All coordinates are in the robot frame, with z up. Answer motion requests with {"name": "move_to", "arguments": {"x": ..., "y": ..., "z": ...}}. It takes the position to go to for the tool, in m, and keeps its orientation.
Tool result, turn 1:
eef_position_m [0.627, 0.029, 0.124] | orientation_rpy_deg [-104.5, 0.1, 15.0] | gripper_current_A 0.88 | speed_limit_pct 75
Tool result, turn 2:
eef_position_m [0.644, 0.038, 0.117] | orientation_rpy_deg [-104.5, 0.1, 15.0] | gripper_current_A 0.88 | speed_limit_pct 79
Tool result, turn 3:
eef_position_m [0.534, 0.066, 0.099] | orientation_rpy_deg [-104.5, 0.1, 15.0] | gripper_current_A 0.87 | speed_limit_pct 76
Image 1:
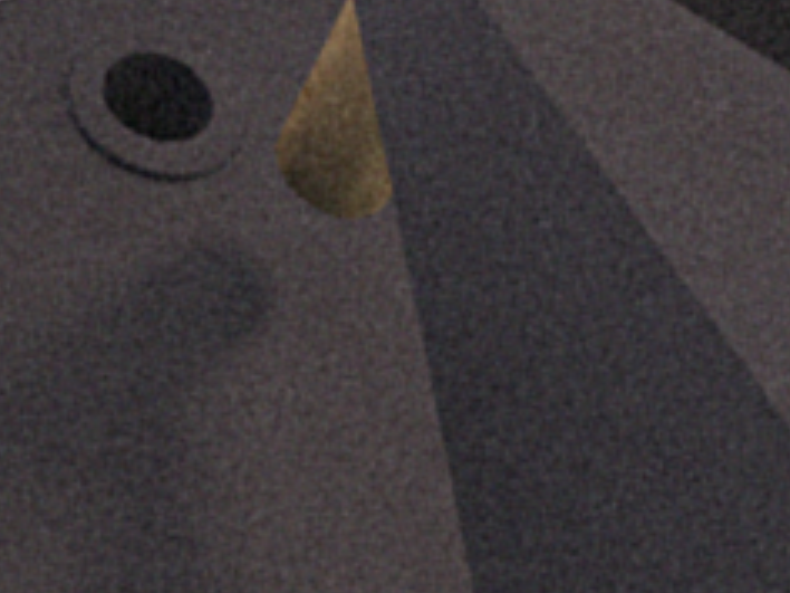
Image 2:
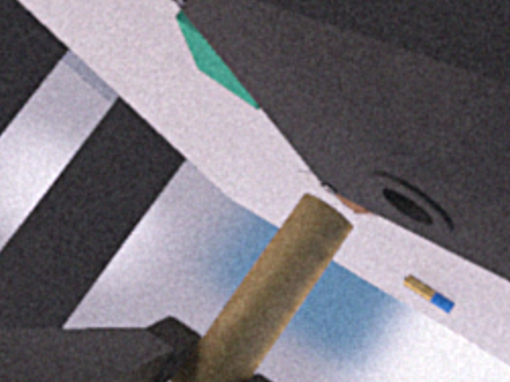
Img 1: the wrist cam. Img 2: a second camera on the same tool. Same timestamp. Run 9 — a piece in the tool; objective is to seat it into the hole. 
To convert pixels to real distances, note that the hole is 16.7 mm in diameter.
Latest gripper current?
0.87 A
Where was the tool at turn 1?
[0.627, 0.029, 0.124]
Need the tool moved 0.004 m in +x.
{"name": "move_to", "arguments": {"x": 0.538, "y": 0.066, "z": 0.099}}
